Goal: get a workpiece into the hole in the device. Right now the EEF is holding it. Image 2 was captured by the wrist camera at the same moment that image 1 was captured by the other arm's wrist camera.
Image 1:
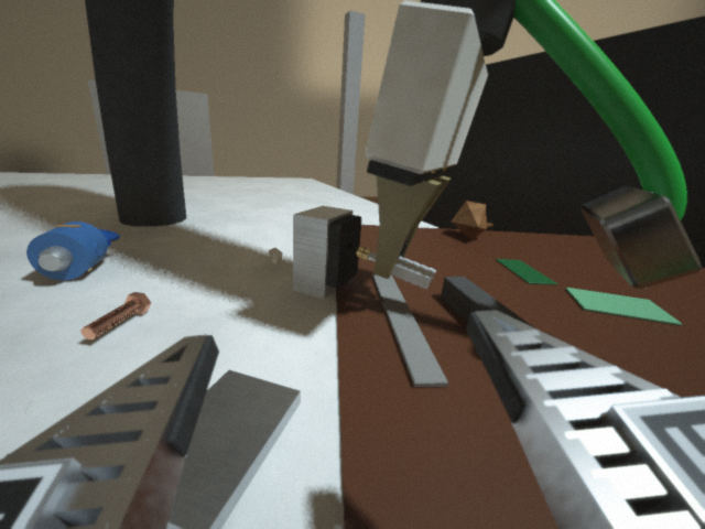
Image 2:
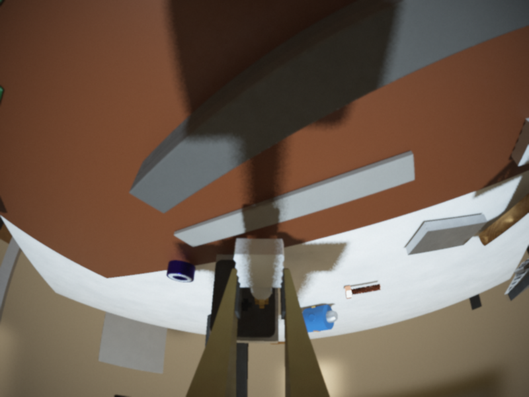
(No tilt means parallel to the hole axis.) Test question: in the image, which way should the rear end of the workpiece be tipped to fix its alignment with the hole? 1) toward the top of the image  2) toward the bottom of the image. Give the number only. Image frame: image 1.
1
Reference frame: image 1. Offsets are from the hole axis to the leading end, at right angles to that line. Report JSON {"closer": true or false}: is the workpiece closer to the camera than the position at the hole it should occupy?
{"closer": true}
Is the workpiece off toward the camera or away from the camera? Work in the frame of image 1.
toward the camera
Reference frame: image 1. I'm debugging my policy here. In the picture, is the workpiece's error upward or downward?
Downward
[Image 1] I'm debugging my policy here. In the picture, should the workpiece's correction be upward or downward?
Upward
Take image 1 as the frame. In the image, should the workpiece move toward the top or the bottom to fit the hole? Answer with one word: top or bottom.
top
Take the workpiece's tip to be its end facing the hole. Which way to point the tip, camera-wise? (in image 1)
Away from the camera.
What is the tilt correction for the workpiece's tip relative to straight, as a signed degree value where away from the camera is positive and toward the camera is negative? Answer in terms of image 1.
+3°
